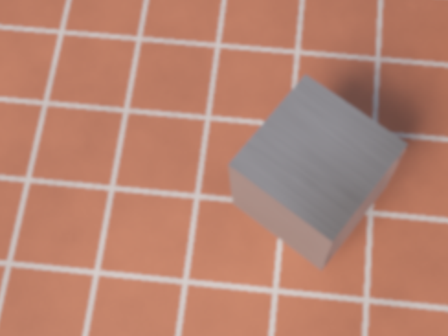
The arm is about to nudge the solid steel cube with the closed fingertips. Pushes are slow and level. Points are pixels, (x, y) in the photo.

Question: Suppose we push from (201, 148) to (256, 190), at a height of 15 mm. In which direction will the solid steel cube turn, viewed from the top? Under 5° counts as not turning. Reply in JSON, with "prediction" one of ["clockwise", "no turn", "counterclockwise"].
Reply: {"prediction": "counterclockwise"}
